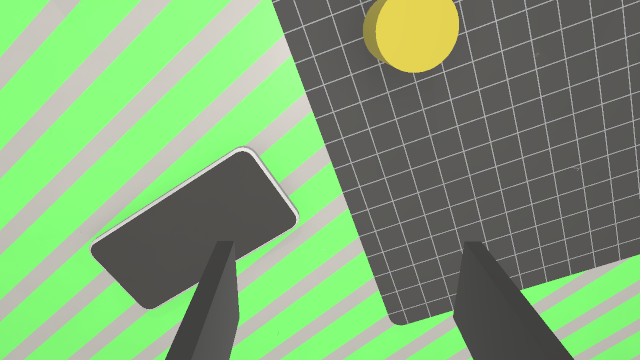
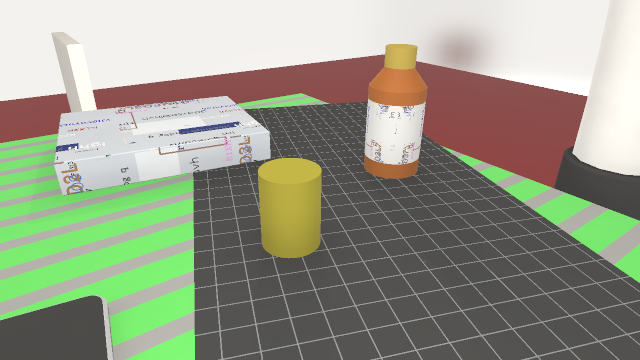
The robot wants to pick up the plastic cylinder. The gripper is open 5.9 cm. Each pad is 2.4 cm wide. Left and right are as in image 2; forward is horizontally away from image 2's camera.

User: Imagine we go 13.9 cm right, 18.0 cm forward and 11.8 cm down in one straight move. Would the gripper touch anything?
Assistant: Yes.
